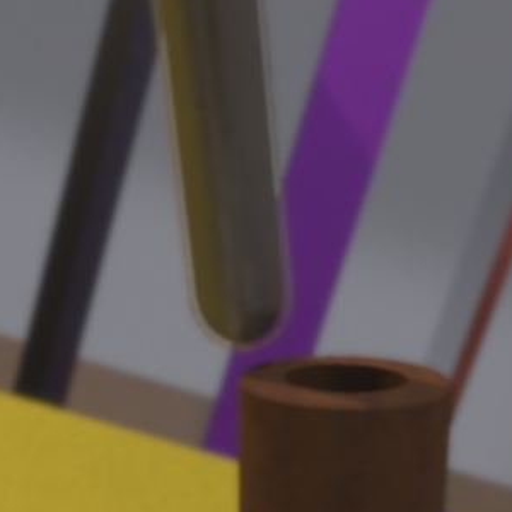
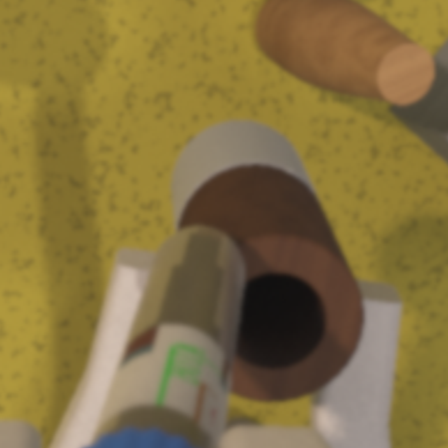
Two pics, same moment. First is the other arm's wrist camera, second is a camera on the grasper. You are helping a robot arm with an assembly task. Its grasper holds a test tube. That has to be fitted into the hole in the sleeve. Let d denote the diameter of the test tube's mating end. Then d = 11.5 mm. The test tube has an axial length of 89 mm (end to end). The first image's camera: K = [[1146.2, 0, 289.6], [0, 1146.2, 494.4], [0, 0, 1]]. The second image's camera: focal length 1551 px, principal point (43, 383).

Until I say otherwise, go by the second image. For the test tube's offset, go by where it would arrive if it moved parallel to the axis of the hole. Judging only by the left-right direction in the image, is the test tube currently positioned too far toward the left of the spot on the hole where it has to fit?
Yes
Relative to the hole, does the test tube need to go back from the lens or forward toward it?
Back from the lens, 10.7 mm.
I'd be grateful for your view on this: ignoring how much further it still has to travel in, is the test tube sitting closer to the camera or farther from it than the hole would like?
closer
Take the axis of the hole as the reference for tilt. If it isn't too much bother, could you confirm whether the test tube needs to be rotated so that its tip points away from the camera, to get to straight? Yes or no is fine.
No
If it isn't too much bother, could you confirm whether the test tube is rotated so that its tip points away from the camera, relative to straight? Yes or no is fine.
Yes
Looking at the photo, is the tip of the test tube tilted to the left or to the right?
To the right.
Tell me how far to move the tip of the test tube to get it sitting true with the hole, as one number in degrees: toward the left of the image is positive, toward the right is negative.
6°
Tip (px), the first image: (245, 347)
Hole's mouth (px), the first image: (345, 377)
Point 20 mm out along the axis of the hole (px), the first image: (351, 185)
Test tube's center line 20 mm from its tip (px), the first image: (226, 164)
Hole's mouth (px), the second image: (274, 321)
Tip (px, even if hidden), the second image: (200, 260)
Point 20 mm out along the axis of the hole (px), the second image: (289, 375)
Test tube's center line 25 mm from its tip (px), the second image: (186, 321)
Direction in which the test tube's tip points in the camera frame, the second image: [0.16, -0.35, 0.92]
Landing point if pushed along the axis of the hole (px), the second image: (200, 257)
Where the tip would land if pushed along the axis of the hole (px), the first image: (245, 361)
